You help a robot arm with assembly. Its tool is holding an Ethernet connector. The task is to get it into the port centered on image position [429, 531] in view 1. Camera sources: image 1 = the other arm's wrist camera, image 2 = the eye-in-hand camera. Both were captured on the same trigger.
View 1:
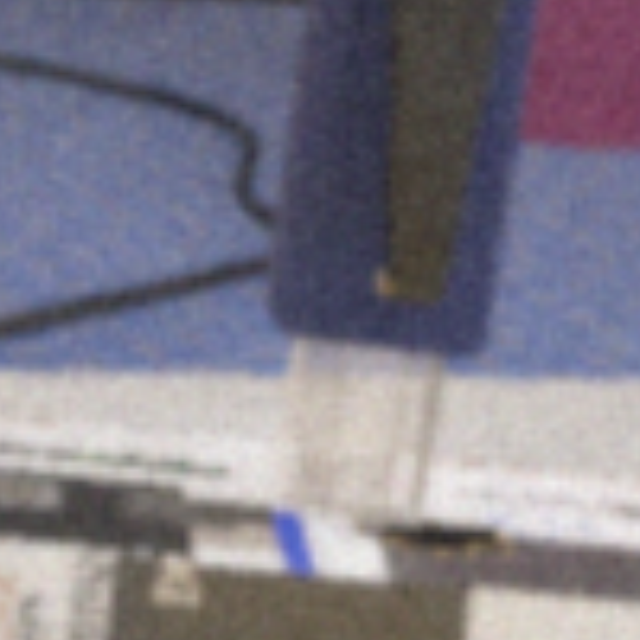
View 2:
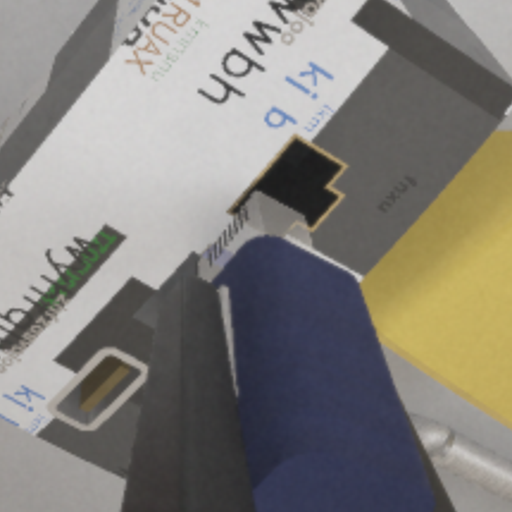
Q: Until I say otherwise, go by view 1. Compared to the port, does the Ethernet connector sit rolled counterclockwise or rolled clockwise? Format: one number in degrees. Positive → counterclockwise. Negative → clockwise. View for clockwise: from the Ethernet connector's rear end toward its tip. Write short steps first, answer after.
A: Across its tip, its midline runs from (276, 501) to (414, 517)
Matched to the port, that would run from (275, 500) to (415, 518)
So it's rolled about 2° counterclockwise
Answer: 2

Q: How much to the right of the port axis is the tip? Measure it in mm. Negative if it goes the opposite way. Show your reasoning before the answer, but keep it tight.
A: Tip at (345, 509), port at (429, 531)
Gap along the axis ≈ 1.2 mm
Pushed straight in, it lands at (343, 523)
Its miss has a component of 85.8 px left
Scale that way ≈ 12.19 px/mm
Offset = 85.8 / 12.19 = 7.0 mm
Answer: -7.0

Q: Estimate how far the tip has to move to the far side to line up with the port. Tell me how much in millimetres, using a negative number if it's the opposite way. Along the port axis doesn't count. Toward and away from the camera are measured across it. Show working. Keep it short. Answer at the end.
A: View 1: tip at (345, 509), port at (429, 531)
View 2: tip at (250, 238), port at (287, 189)
Let g be the gap along the axis, d the offset away from view 1's camera, and s the offset to the right in view 1
s ≈ -7.0 mm
In view 1 it looks 0.8 mm out along the axis: 0.97 g + 0.26 d = 0.8
In view 2 it looks 4.8 mm out along the axis: 0.51 g - 0.71 d - 0.48 s = 4.8
Solving: g = 1.1 mm, d = -1.2 mm
Answer: 1.2
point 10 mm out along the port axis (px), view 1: (444, 413)
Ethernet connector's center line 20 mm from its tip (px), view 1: (380, 273)
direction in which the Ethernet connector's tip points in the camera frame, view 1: [-0.14, 0.98, 0.12]
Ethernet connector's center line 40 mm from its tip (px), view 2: (295, 481)
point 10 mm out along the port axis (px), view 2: (297, 235)
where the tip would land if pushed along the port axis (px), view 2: (249, 232)
